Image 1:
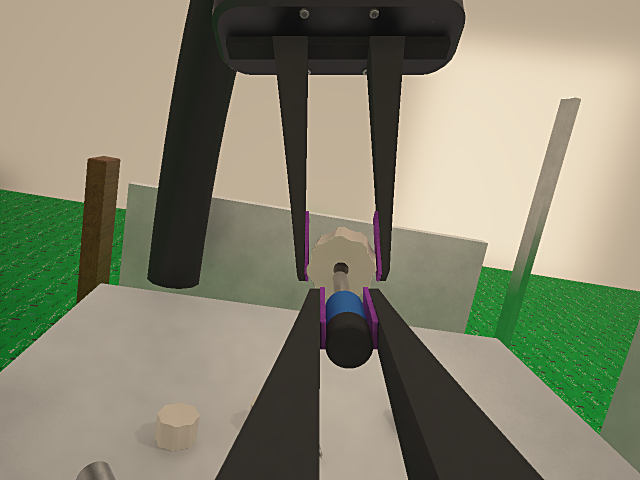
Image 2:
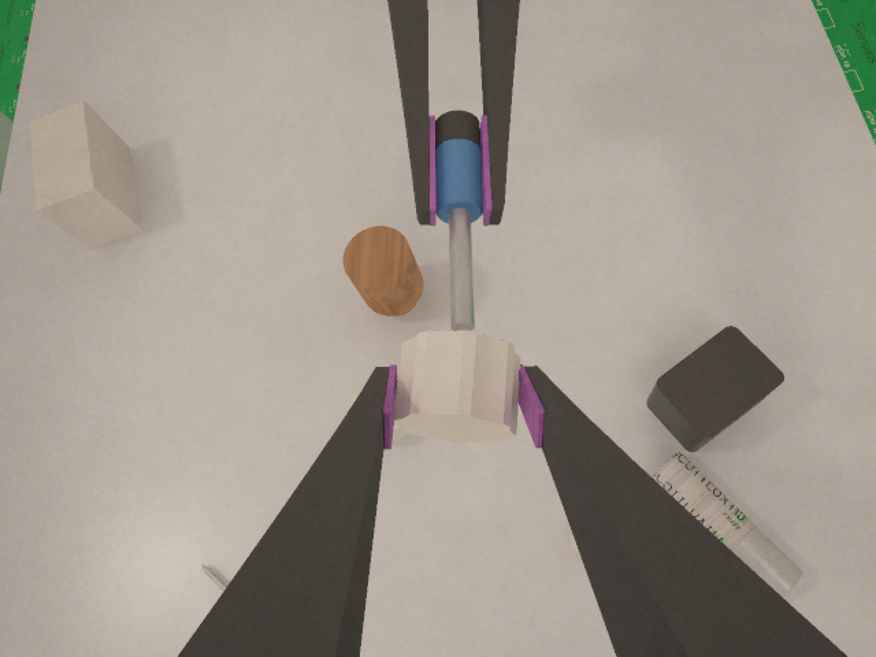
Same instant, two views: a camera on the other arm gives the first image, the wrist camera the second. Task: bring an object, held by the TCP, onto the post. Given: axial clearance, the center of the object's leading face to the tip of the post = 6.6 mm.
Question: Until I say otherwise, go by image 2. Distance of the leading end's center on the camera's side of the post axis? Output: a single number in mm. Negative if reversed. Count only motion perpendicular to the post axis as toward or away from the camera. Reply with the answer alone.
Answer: +2
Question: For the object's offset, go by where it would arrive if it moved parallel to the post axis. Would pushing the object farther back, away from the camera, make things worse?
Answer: No
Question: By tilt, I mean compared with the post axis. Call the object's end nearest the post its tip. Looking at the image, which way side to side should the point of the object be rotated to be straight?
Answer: Left
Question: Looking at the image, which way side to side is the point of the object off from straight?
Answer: Right
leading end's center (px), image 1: [341, 269]
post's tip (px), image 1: [339, 278]
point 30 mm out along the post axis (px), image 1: [337, 258]
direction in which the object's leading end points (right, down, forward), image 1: [-0.11, 0.21, -0.97]
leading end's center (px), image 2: [461, 351]
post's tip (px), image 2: [462, 327]
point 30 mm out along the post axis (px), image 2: [466, 452]
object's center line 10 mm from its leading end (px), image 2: [457, 392]
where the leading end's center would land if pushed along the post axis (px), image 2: [460, 325]
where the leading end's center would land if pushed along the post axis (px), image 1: [341, 274]
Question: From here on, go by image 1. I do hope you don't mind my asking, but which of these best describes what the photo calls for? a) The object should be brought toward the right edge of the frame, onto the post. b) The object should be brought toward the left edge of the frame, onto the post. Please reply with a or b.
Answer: b
